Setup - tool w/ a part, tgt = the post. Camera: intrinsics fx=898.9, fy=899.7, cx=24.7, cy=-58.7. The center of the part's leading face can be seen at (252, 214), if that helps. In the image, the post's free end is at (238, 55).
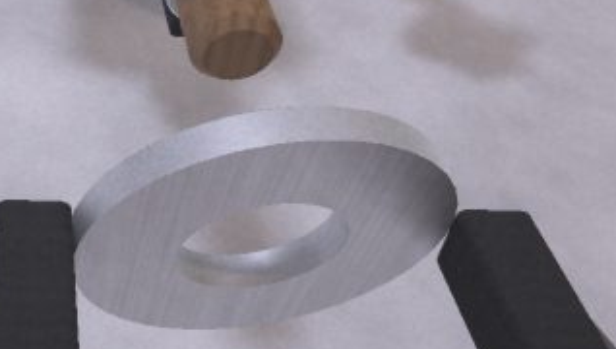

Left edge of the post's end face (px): (203, 64)
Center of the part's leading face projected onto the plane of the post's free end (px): (208, 60)
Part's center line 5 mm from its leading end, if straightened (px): (260, 244)
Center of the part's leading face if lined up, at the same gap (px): (287, 209)
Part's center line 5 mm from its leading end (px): (261, 246)
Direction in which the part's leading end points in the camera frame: [-0.09, -0.70, 0.71]
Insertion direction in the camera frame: [-0.04, -0.62, 0.78]

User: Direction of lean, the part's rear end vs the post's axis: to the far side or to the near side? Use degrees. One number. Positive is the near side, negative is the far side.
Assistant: -6

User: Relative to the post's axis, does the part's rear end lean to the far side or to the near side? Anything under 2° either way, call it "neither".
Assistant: Far side
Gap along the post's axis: 31.3 mm
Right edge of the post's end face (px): (273, 46)
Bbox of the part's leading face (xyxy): [68, 104, 441, 297]

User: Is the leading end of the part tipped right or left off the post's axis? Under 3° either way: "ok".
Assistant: ok

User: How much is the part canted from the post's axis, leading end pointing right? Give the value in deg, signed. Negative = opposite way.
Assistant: 0
